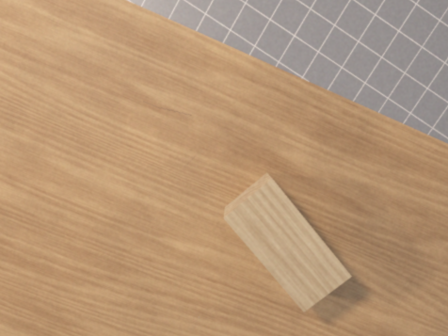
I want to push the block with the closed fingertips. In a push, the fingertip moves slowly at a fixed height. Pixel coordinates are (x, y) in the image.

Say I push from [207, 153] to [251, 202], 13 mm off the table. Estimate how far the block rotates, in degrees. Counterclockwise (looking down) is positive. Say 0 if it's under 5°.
0
